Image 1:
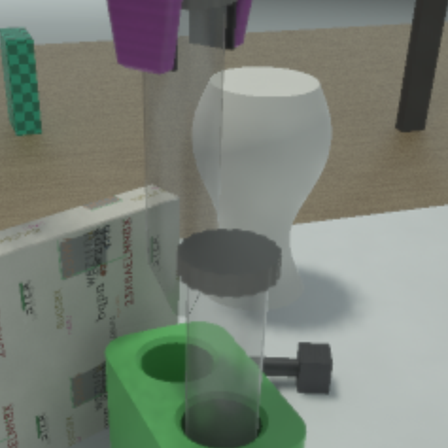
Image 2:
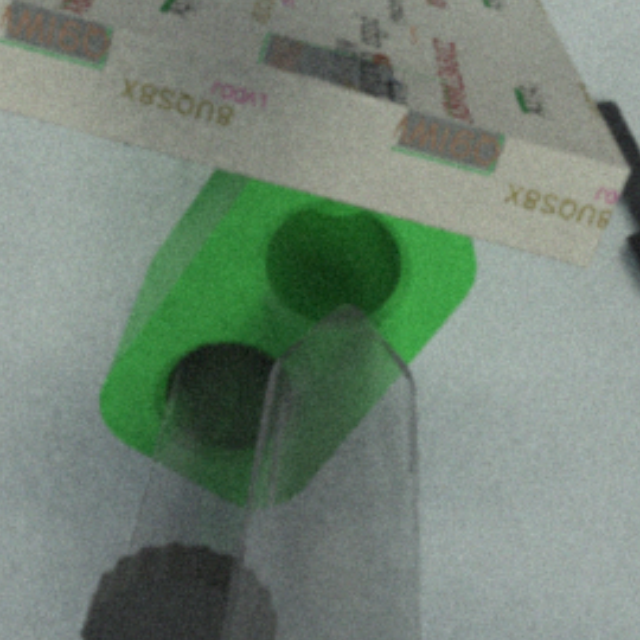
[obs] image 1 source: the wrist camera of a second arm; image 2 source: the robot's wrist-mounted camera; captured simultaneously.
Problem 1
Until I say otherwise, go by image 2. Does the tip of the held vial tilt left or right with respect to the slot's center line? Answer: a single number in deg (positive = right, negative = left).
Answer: 1
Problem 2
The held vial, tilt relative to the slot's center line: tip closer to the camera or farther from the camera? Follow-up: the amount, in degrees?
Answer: Closer, 1°
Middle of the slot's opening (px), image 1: (177, 358)
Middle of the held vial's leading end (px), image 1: (181, 312)
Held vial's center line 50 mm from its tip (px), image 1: (182, 183)
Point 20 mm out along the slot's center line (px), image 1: (177, 312)
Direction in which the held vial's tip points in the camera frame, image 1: [-0.01, 0.80, 0.60]
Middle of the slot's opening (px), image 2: (332, 270)
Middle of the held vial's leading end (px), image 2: (347, 318)
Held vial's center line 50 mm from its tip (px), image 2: (332, 516)
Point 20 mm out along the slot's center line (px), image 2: (328, 325)
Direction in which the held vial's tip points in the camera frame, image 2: [0.06, -0.35, 0.93]
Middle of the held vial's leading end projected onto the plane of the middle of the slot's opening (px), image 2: (349, 268)
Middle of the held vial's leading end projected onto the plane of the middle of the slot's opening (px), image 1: (181, 353)
